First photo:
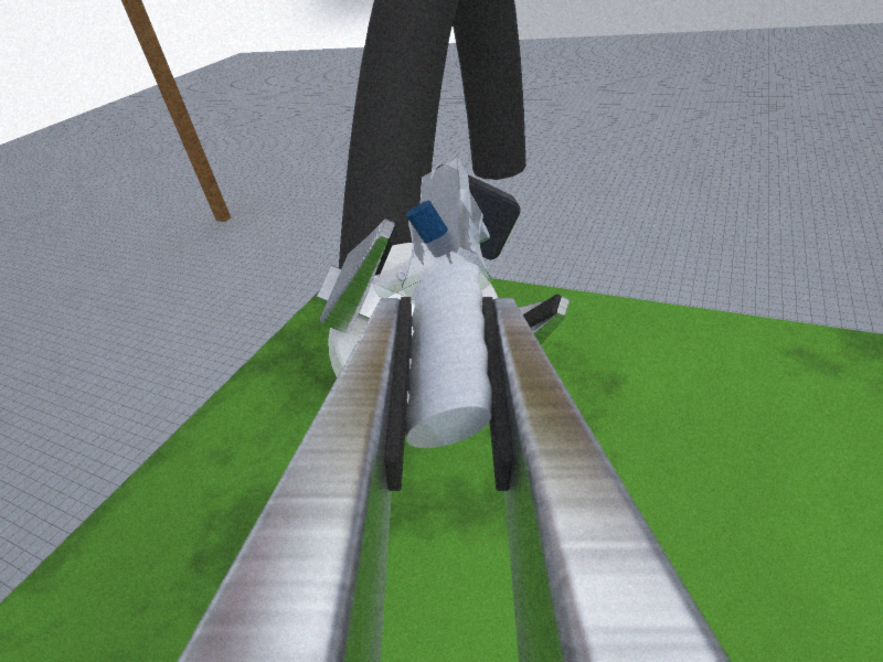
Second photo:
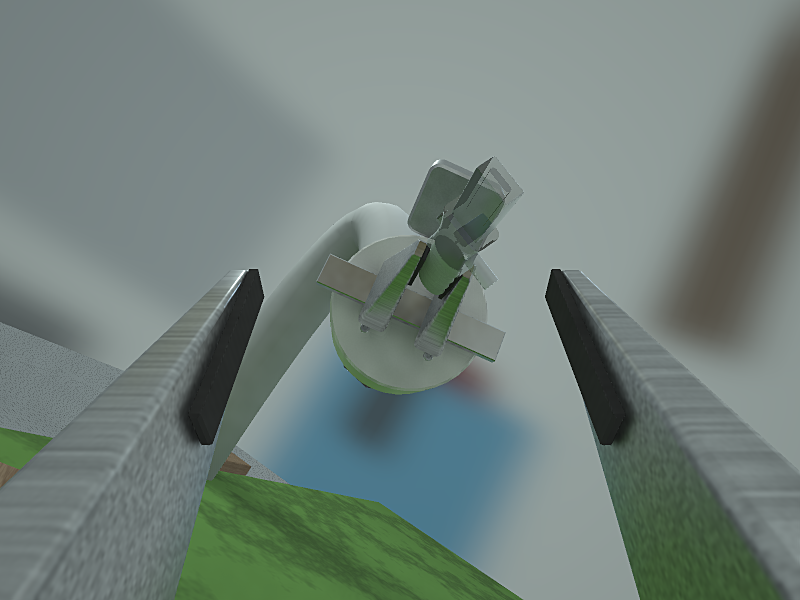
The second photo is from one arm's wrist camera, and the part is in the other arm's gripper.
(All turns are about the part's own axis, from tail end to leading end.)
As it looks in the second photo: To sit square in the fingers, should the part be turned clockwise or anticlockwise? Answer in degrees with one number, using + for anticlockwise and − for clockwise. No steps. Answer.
30
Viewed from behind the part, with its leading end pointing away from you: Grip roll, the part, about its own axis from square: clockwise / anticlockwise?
anticlockwise
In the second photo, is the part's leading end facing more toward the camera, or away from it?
toward
